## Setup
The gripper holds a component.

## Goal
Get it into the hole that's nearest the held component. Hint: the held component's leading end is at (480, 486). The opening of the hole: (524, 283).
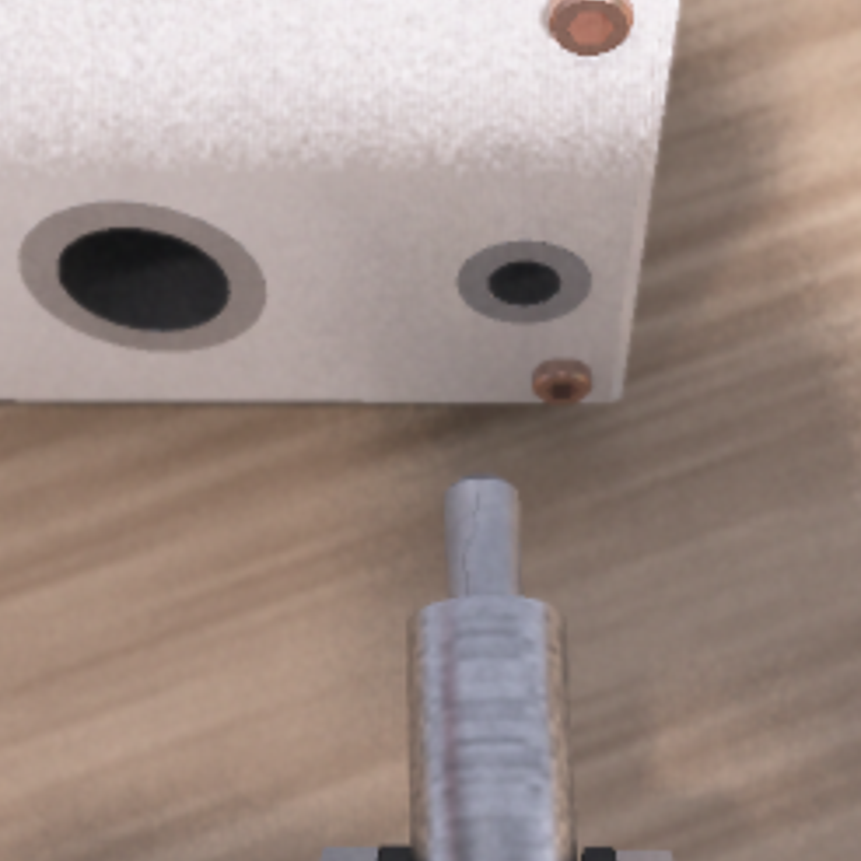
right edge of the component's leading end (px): (506, 485)
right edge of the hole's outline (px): (561, 283)
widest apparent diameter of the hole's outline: 73 px
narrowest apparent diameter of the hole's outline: 45 px
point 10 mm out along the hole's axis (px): (523, 397)
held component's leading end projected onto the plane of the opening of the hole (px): (483, 261)
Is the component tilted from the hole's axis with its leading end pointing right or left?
left
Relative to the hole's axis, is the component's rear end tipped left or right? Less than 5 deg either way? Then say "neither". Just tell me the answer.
neither
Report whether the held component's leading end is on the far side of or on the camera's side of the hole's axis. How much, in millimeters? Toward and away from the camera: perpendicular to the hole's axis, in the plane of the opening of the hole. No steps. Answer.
camera's side, 2.7 mm
